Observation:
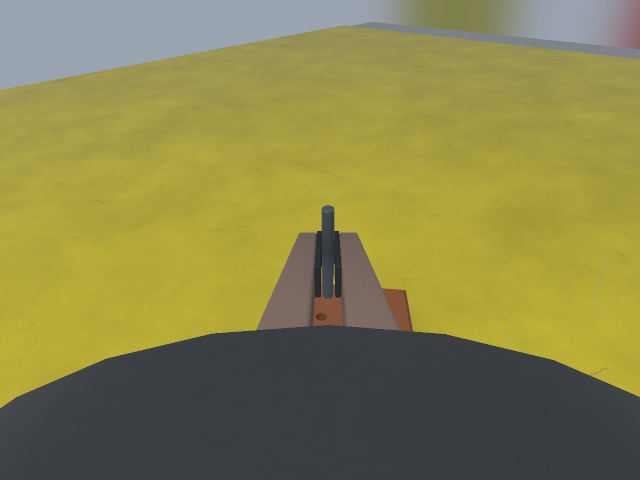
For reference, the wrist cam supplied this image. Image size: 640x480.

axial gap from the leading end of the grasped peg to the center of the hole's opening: 13.8 mm
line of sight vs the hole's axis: 47°
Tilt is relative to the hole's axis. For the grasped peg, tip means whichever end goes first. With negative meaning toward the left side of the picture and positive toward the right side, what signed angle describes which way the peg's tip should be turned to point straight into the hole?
-4°
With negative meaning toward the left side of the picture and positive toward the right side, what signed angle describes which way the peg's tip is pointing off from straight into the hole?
+4°
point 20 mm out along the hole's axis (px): (324, 275)
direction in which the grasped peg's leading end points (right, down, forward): [0.01, 0.80, 0.60]
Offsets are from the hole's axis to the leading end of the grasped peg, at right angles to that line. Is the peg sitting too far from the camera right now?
No
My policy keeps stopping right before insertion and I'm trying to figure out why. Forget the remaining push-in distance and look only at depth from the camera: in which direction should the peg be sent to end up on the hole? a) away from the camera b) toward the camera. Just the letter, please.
a
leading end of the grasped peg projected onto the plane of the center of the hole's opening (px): (325, 322)
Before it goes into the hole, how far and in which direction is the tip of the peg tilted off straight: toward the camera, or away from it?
4° away from the camera
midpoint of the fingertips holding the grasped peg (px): (328, 244)
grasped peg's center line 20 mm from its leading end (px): (327, 252)
